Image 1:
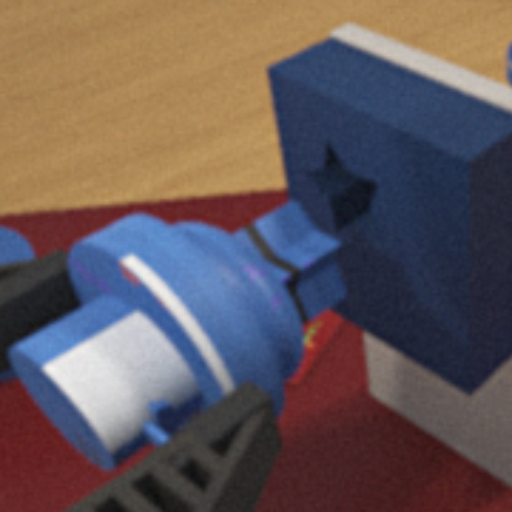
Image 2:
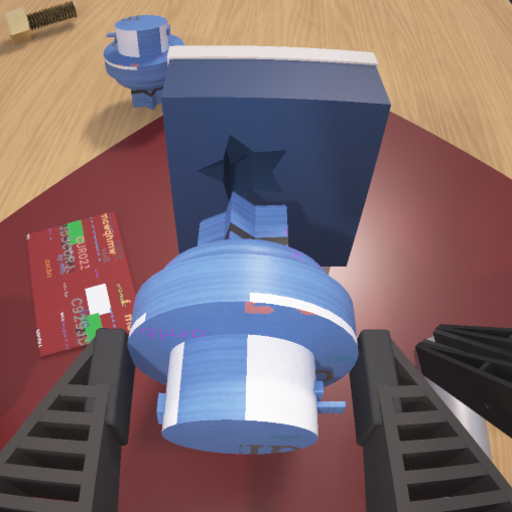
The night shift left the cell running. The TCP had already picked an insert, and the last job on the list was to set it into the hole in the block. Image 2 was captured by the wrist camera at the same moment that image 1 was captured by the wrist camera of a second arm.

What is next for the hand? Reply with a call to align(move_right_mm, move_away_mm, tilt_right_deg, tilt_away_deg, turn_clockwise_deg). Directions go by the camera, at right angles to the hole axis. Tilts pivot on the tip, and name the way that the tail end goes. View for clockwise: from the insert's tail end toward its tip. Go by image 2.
align(-0.3, -7.4, 2, 0, 0)

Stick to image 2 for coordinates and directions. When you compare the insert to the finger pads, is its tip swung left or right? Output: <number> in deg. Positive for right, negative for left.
+2
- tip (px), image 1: (314, 249)
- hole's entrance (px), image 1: (345, 194)
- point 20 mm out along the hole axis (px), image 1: (267, 244)
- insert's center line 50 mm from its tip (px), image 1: (80, 396)
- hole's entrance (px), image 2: (245, 171)
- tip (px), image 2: (246, 221)
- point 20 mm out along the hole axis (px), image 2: (245, 233)
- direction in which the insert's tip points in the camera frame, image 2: [0.04, -0.80, 0.60]
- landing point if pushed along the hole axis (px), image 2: (246, 193)
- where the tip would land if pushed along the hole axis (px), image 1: (350, 225)
